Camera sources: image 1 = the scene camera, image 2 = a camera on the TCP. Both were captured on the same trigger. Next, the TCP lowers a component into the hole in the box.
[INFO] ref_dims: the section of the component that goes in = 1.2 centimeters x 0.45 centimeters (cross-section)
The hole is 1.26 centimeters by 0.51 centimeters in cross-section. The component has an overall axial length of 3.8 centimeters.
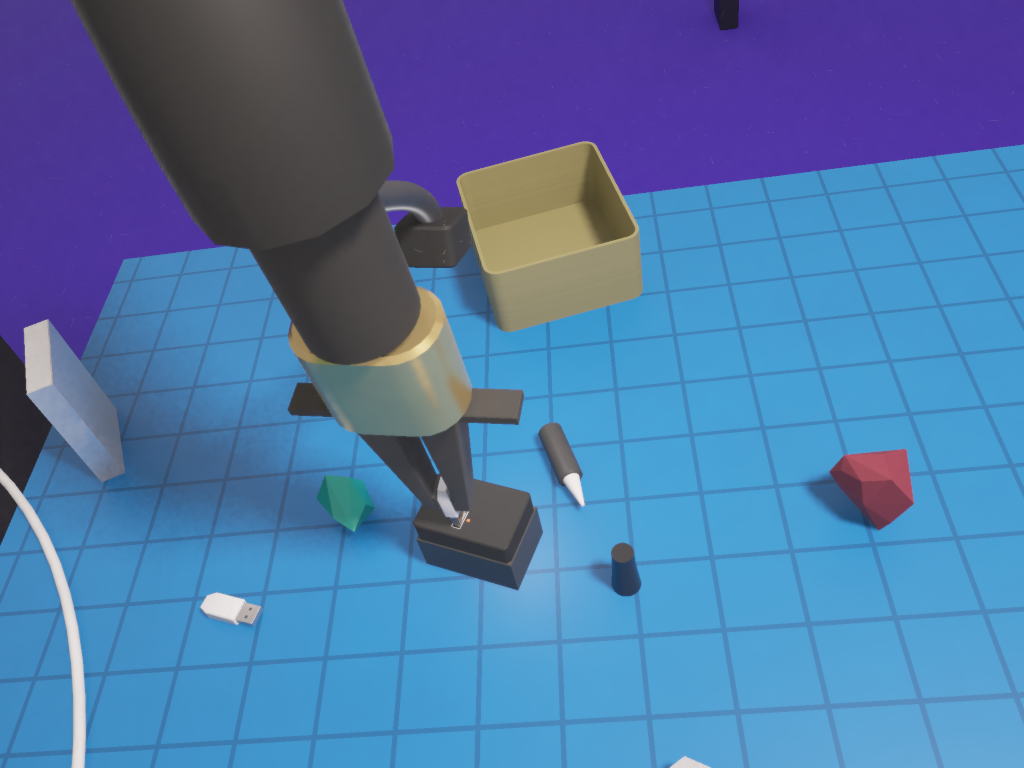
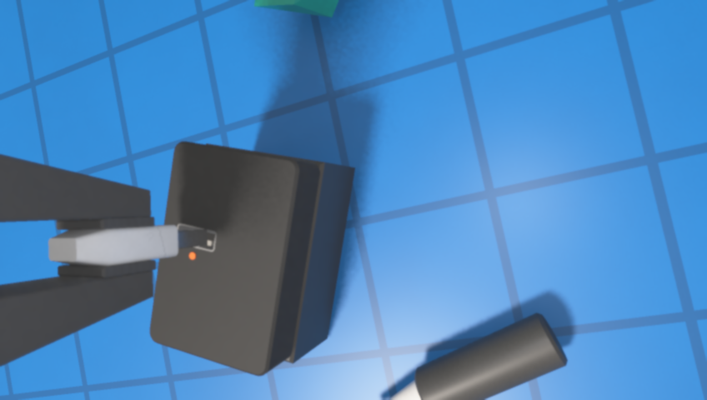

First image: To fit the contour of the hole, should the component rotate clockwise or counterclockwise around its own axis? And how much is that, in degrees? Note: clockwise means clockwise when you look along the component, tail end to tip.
12 deg clockwise
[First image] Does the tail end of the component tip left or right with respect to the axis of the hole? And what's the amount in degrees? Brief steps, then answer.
Tip at (459,516)
30 mm back along its center line: (446,490)
If it were straight, that would be at (448,486)
The difference has a component of 3.0 px left
At about 1.83 px/mm, that's 3.0 / 1.83 = 1.6 mm
Its tail end leans asin(1.6 / 30) = 3° that way, so its tip points right
So: 3 deg left
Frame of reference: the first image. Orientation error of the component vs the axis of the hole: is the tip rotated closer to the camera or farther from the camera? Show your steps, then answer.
If it were straight, the component would be seen about 35° from end-on
It's seen about 31° from end-on
Its tail end leans 35 - 31 = 4° closer to the camera, so its tip points farther from the camera
So: farther
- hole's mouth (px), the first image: (460,518)
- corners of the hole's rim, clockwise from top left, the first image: (460,508), (468,510), (459,528), (451,526)
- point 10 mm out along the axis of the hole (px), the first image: (456,508)
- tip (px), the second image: (191,237)
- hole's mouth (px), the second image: (195,237)
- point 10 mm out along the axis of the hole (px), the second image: (172,240)
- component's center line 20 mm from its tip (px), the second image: (132,242)
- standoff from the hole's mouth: 2.2 mm
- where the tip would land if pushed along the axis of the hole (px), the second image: (196,236)
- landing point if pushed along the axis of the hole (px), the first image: (459,518)
